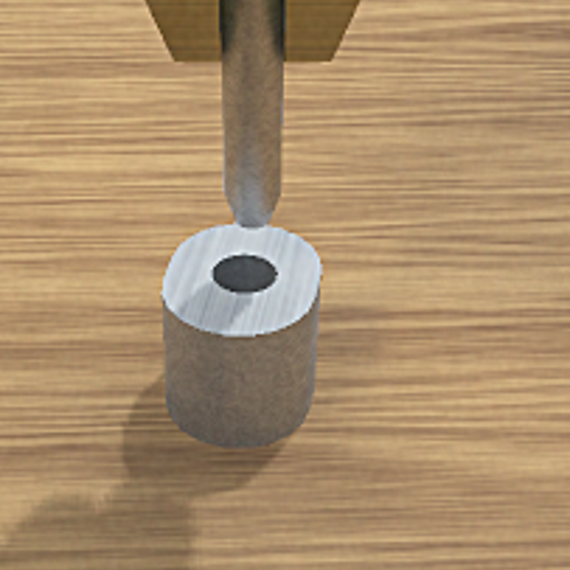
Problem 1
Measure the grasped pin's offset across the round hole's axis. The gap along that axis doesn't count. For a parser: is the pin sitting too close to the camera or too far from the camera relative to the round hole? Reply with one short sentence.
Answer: It is too far from the camera.
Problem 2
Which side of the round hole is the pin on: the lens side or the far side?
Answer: the far side
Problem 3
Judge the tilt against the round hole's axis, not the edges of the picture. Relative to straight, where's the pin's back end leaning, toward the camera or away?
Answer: It's leaning toward the camera.
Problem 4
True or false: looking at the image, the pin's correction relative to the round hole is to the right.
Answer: False
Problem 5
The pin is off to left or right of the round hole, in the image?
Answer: Right
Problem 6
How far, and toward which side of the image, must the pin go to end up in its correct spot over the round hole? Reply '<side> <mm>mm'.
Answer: left 1.0mm
